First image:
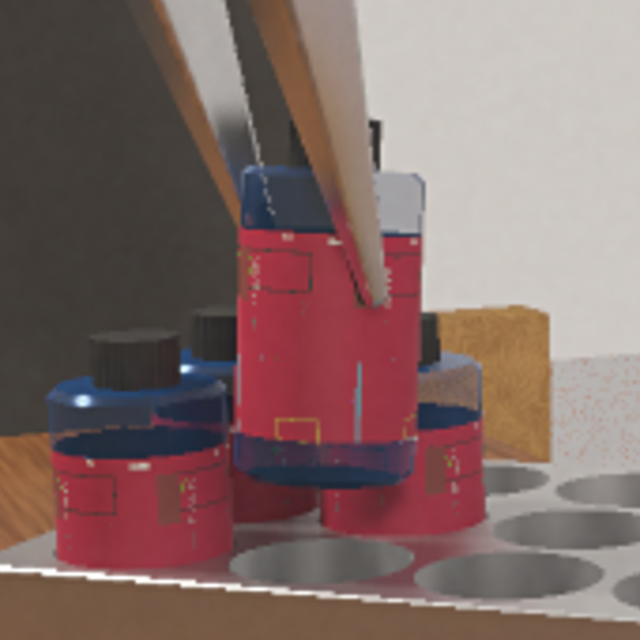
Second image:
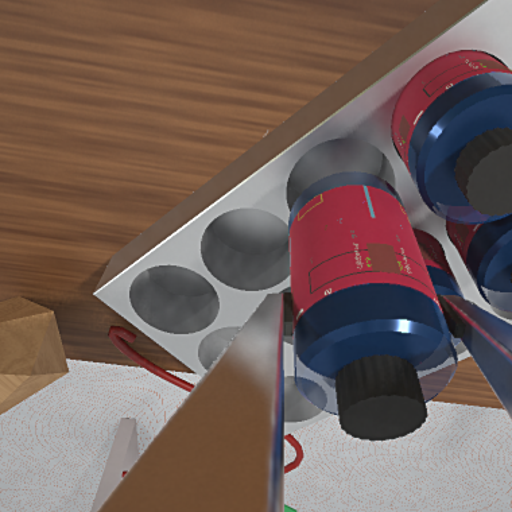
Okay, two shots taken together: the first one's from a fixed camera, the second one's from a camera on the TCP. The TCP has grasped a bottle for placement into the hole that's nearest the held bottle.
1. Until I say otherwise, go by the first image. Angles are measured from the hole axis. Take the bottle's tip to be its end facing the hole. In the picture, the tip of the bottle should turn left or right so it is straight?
right
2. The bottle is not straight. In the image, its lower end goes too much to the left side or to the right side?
left
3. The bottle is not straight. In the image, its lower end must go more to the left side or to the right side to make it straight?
right
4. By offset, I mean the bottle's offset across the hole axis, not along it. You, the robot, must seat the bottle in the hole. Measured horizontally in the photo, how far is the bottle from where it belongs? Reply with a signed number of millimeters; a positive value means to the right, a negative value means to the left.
+1.3 mm
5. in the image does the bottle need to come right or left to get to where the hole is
left
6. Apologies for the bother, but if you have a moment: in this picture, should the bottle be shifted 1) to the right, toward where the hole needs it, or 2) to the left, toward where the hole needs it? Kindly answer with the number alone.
2
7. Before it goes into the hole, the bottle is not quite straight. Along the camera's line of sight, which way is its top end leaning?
Away from the camera
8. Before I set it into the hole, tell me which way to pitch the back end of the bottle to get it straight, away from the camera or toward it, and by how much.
Toward the camera by 3°
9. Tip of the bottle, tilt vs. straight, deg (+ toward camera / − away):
3°
